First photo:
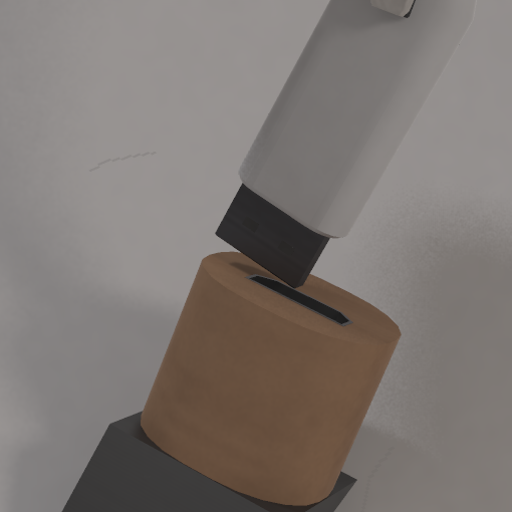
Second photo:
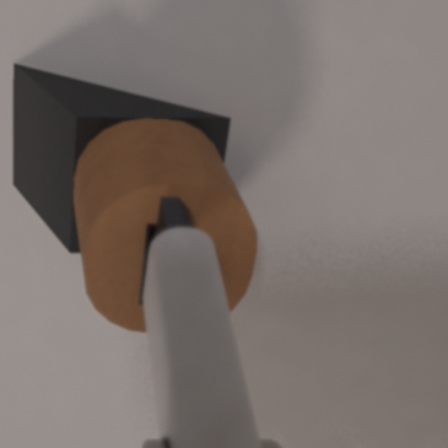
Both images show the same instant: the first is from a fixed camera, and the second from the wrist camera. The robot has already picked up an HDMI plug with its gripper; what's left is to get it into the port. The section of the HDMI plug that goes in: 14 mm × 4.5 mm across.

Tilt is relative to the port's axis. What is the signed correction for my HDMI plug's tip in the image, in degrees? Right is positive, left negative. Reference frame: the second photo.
-5°

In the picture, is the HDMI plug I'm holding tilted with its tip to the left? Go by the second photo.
No
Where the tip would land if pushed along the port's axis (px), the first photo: [254, 275]
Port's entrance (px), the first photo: [301, 299]
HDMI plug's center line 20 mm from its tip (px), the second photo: [186, 327]
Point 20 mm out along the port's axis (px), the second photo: [185, 345]
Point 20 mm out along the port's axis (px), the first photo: [357, 165]
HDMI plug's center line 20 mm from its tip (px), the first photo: [329, 136]

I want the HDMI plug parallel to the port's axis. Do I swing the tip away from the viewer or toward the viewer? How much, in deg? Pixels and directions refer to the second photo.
7° away
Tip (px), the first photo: [260, 259]

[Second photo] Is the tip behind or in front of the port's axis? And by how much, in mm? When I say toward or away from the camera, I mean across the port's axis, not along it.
7 mm in front
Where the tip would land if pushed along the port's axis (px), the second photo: [167, 224]

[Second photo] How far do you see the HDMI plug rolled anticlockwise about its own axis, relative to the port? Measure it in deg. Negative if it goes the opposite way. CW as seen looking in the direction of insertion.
0
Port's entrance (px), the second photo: [161, 265]
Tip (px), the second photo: [170, 232]

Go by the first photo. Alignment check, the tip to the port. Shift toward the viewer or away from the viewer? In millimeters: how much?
2 mm toward

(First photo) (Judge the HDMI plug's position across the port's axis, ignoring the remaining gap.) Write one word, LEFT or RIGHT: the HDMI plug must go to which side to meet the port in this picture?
RIGHT

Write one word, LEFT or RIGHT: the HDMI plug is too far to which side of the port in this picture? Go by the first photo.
LEFT
